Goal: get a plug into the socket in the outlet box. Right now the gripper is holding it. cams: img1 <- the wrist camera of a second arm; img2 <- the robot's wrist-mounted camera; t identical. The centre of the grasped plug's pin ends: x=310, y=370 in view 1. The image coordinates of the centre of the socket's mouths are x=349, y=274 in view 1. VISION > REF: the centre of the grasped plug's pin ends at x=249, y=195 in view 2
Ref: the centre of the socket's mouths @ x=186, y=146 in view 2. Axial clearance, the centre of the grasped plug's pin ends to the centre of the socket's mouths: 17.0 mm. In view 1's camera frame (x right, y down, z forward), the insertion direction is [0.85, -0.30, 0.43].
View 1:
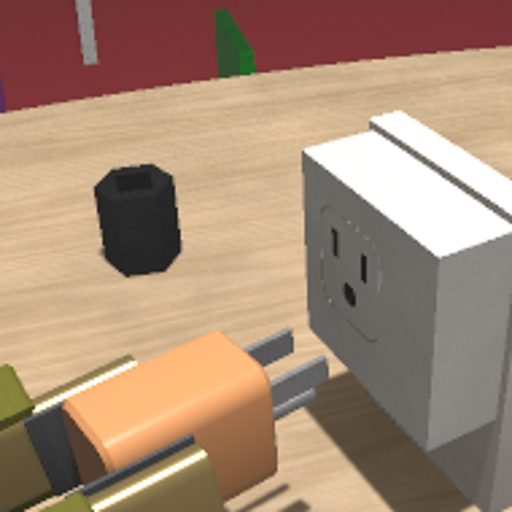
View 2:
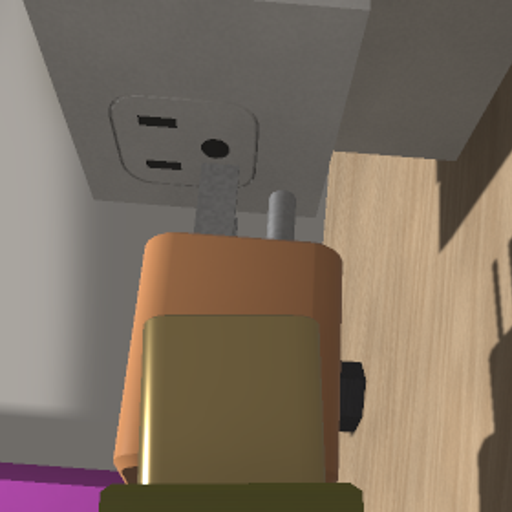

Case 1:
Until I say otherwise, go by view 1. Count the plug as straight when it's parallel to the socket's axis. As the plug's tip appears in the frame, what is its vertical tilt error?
Tip tilted up
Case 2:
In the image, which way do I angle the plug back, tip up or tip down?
Tip down
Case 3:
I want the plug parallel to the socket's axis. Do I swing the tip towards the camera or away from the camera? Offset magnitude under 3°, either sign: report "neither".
Towards
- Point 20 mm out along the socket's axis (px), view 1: x=272, y=301
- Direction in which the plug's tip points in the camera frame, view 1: [0.77, -0.37, 0.53]
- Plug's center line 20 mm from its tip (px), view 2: x=241, y=291
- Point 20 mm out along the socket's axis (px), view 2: x=176, y=237
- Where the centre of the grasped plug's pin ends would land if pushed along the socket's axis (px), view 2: x=256, y=112
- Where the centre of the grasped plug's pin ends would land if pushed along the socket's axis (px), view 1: x=374, y=345
